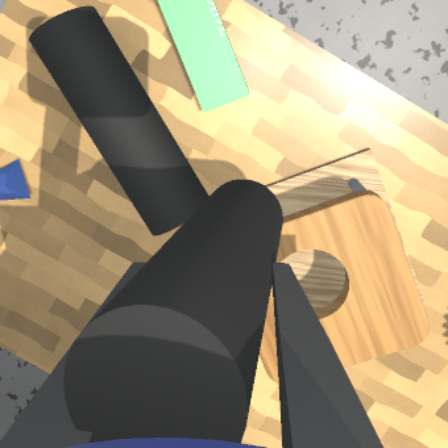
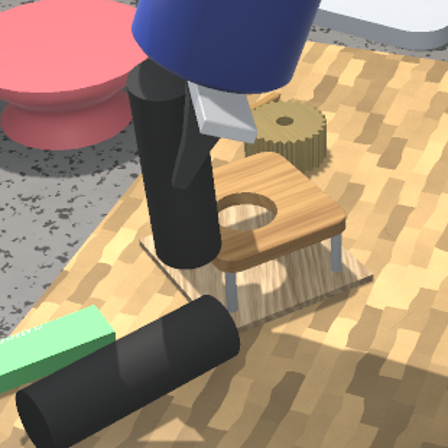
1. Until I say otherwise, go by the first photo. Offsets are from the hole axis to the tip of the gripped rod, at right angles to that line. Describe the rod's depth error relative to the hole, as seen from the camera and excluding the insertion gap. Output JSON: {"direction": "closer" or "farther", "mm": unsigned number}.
{"direction": "closer", "mm": 32}

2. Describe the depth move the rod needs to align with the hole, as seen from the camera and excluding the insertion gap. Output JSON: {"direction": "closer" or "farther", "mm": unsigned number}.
{"direction": "farther", "mm": 32}

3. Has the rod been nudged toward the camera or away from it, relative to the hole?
Toward it

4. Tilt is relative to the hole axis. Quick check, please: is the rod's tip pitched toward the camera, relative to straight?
No

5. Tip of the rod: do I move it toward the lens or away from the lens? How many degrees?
Toward the lens, 5°

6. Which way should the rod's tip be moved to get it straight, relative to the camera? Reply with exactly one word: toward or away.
toward

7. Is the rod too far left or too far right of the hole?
left

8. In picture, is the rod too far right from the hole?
No

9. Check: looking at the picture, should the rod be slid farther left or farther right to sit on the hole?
Farther right

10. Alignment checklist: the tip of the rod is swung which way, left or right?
right

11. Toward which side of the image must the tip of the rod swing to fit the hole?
Left

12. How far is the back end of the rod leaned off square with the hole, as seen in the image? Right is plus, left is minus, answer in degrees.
-7°
